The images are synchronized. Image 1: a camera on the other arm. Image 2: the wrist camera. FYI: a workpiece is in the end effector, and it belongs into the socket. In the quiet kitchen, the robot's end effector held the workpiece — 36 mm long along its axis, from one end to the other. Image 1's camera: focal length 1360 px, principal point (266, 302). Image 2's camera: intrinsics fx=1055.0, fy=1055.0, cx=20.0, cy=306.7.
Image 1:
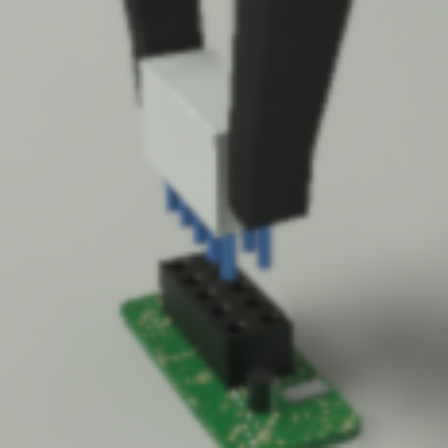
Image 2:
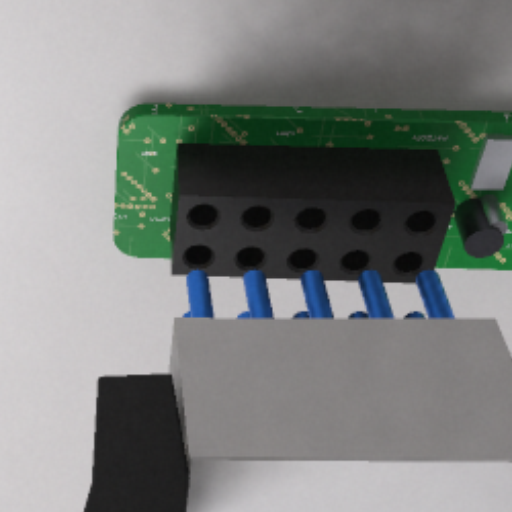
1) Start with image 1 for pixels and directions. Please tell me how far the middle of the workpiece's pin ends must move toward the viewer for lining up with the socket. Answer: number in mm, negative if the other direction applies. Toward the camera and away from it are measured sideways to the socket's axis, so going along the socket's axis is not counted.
1
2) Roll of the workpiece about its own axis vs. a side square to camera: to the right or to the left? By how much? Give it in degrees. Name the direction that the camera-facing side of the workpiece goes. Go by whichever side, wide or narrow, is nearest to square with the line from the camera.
right, 23 degrees
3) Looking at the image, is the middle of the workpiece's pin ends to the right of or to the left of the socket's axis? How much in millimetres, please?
left, 1 mm
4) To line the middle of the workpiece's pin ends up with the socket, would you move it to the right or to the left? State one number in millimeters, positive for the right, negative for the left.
1
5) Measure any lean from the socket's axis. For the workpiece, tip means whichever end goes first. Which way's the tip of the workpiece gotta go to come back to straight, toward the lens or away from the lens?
Toward
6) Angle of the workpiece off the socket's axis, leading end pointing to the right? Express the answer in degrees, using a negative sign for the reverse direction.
-1
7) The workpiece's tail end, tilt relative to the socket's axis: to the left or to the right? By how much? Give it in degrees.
right, 1 degree
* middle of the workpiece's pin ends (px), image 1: (216, 237)
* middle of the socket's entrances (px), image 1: (222, 290)
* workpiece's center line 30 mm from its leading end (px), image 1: (214, 112)
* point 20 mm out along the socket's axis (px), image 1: (218, 210)
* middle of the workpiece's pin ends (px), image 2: (307, 299)
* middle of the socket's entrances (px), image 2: (307, 240)
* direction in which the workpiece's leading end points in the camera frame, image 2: [0.03, -0.69, 0.72]
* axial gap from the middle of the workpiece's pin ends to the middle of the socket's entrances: 13 mm
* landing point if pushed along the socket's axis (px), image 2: (297, 241)
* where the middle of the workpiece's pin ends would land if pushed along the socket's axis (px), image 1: (219, 287)
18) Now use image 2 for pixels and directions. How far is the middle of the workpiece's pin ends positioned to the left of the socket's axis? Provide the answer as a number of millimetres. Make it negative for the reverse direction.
1
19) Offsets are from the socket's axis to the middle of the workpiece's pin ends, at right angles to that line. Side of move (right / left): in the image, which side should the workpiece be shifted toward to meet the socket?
Right
